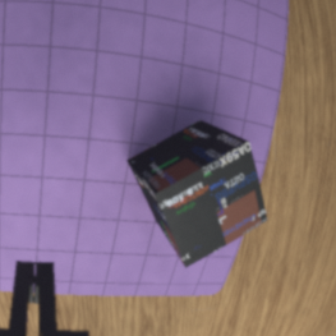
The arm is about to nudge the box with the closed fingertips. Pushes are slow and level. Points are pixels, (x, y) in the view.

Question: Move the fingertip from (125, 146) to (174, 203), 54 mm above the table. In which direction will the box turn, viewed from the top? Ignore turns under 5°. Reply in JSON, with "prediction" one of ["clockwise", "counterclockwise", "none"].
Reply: {"prediction": "counterclockwise"}
